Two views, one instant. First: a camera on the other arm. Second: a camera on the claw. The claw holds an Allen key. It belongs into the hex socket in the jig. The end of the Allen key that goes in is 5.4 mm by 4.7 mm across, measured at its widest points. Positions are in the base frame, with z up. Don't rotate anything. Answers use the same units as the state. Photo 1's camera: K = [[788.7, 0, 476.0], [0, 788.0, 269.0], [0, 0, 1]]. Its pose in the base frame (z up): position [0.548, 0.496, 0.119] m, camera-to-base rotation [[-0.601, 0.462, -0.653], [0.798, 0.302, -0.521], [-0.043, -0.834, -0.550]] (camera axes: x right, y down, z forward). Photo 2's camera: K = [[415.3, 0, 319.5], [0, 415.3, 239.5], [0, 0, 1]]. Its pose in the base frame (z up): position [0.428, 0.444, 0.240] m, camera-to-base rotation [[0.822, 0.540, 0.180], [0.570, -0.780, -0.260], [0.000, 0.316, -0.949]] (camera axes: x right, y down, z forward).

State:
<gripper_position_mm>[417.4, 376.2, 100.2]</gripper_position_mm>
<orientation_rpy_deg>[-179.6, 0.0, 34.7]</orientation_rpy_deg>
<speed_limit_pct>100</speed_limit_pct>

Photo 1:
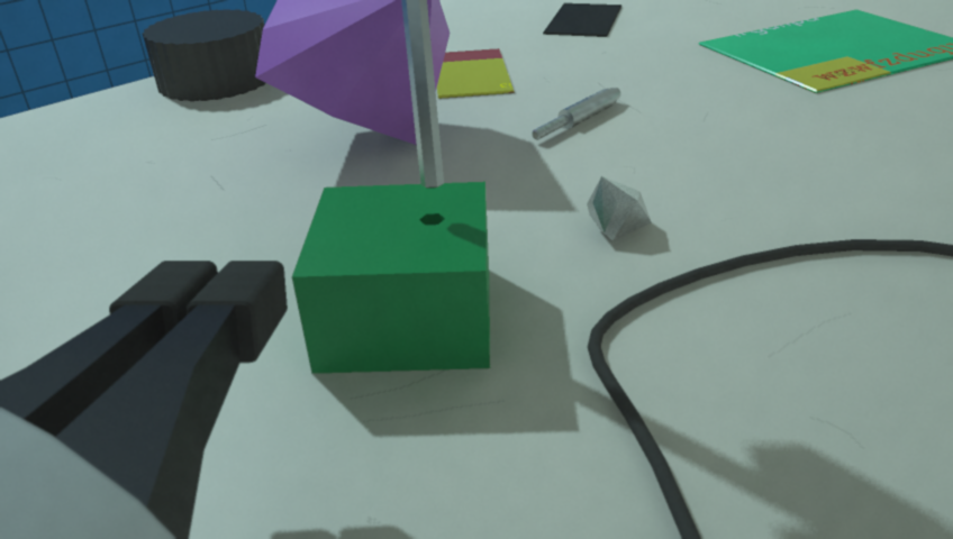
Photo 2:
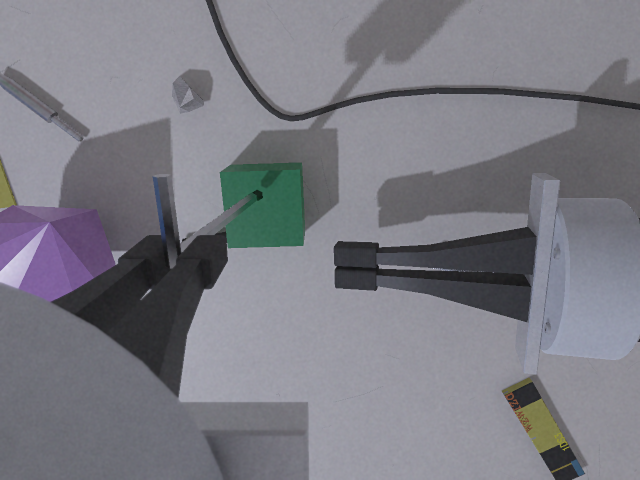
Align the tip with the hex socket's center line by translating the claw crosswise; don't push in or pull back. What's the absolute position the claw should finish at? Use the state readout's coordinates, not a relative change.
[418.9, 376.5, 100.2]
